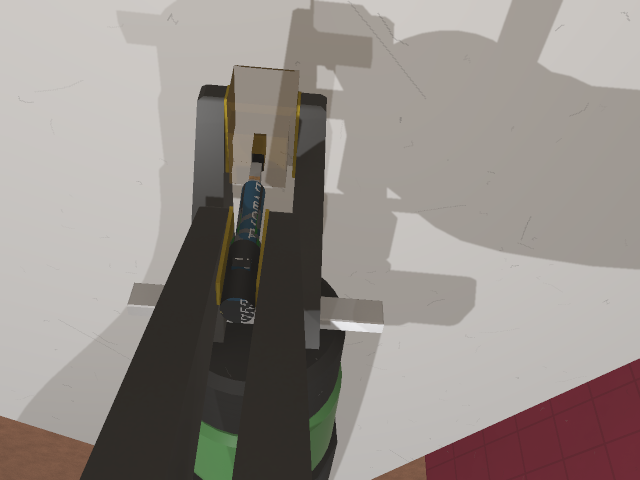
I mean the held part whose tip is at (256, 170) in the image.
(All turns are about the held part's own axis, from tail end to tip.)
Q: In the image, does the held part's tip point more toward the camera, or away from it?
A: Away
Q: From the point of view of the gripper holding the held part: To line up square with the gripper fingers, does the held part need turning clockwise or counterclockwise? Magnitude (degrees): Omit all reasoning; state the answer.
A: 0 degrees
